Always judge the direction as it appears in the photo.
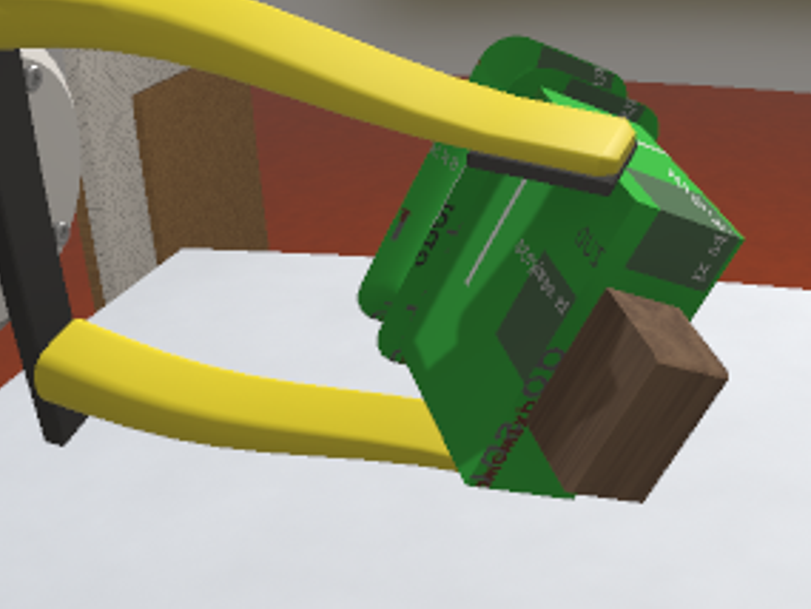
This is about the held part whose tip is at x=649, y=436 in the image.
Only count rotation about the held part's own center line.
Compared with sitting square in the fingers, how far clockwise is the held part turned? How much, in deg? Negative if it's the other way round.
+27

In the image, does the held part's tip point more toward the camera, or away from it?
toward
